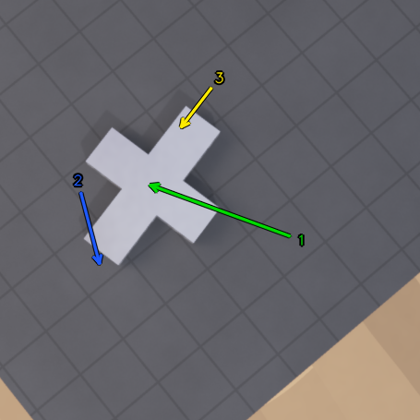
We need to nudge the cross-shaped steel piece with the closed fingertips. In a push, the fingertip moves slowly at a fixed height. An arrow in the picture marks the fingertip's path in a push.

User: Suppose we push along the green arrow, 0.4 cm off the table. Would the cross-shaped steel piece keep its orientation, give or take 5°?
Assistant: Yes
